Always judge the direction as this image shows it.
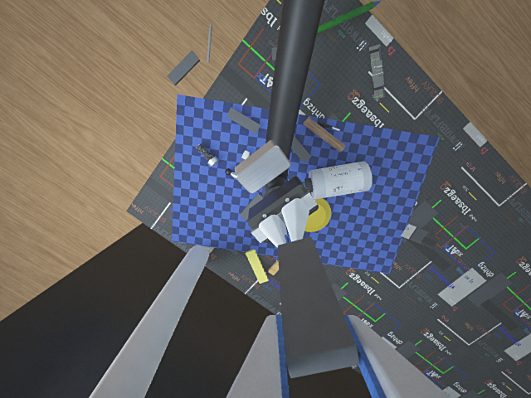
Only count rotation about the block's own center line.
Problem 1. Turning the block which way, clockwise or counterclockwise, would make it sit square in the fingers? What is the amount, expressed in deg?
17 deg clockwise
